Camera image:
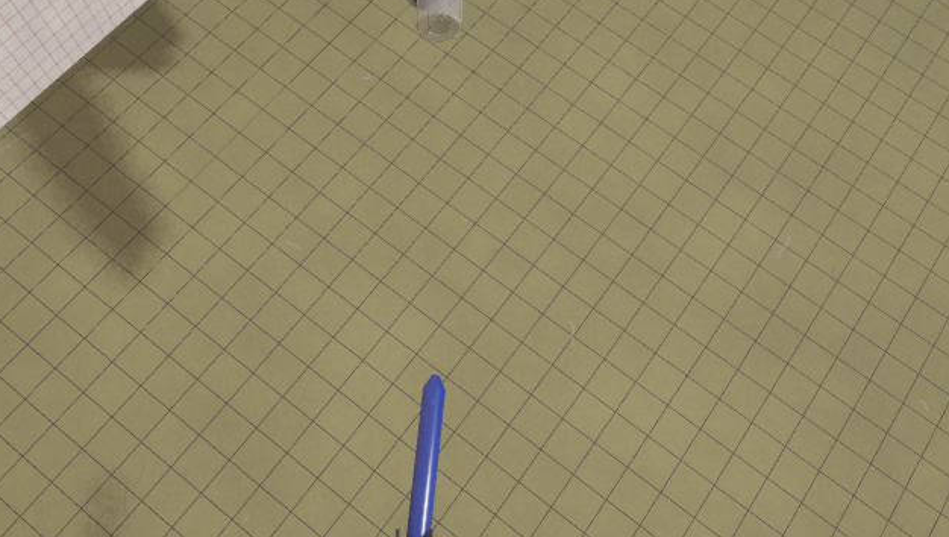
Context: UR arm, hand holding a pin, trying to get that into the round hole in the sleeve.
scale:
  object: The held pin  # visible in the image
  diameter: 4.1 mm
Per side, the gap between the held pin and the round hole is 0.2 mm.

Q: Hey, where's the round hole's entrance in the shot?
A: (438, 28)
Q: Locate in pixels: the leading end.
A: (435, 375)
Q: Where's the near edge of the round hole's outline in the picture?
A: (439, 20)
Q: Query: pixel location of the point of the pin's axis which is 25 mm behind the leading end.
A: (420, 520)
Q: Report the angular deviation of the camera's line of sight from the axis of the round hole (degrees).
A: 52°
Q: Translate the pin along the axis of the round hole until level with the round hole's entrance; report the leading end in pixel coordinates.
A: (439, 40)
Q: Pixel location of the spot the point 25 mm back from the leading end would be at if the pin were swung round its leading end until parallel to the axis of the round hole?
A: (434, 522)
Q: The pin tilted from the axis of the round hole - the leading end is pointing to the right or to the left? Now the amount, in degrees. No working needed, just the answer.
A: right, 6°
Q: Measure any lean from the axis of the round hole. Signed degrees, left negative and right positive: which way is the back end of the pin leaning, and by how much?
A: -6°
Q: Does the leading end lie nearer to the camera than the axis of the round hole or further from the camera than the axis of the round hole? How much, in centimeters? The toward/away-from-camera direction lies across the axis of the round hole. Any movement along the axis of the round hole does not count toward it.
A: further, 0.39 cm
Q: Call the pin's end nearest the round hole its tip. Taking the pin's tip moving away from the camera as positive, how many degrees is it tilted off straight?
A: -2°
